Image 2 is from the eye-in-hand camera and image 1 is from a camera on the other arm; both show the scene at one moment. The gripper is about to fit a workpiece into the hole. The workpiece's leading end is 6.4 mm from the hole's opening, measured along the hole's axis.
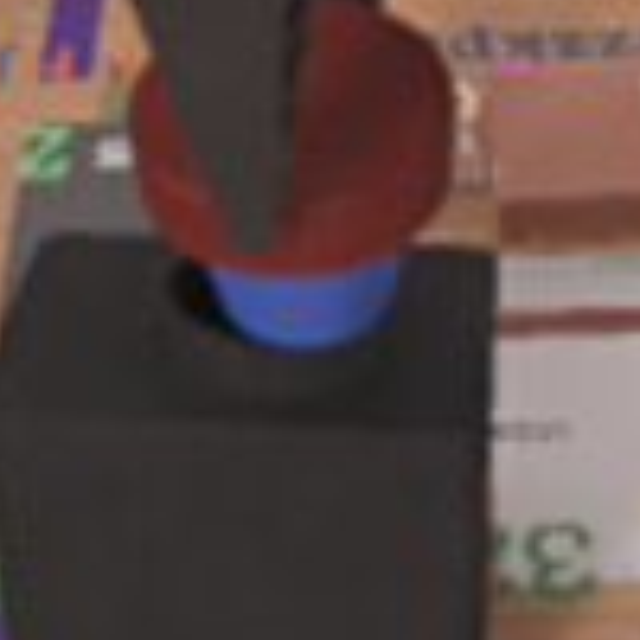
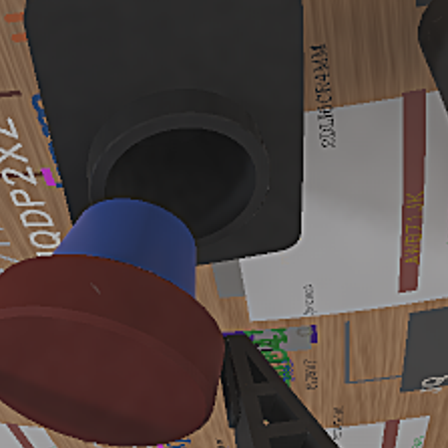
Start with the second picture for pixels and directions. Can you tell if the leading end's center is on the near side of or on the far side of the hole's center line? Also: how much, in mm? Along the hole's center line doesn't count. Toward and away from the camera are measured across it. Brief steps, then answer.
The second picture: leading end at [134, 243], hole at [181, 189]
The first picture: leading end at [308, 280], hole at [271, 281]
Let g be the gap along the axis, d the offset away from the second picture's camera, and s the offset to the right in the second picture
s ≈ -9.9 mm
In the second picture it looks 8.6 mm out along the axis: 0.67 g + 0.74 d + 0.04 s = 8.6
In the first picture it looks 0.0 mm out along the axis: 0.86 g - 0.08 d + 0.51 s = 0.0
Solving: g = 6.5 mm, d = 6.3 mm
Answer: Far side, 6.3 mm
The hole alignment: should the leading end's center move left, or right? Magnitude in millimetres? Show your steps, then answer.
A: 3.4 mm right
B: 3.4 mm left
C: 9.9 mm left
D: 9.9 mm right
Leading end at [134, 243], hole at [181, 189]
Gap along the axis ≈ 6.4 mm
Pushed straight in, it lands at [132, 220]
Its miss has a component of 51.8 px left
Scale that way ≈ 5.23 px/mm
Offset = 51.8 / 5.23 = 9.9 mm
Answer: D
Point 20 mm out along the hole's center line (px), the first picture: [267, 153]
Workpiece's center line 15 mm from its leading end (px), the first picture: [300, 200]
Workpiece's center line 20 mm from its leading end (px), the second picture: [106, 326]
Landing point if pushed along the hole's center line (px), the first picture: [309, 321]
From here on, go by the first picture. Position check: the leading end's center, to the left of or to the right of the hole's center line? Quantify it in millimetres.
Right, 5.0 mm
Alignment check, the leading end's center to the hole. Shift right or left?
Left
